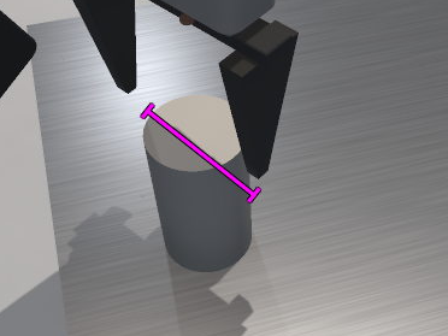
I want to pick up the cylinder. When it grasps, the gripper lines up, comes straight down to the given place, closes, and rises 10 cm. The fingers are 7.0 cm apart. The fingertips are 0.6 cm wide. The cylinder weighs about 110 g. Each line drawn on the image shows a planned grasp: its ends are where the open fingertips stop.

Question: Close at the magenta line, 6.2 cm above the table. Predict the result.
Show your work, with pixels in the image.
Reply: Open fingertips: (147, 111) and (254, 195)
Way in: clear.
The fingers overlap it by 1.4 cm from their tips.
Width at the pads: 4.4 cm
Once gripped, the pads press on it head-on.
Weight: about 110 g
Center of mass: (202, 188), 0.1 cm horizontally from the middle of where it's gripped
The pads can hold that.
Answer: It's held firmly, and lifts cleanly.
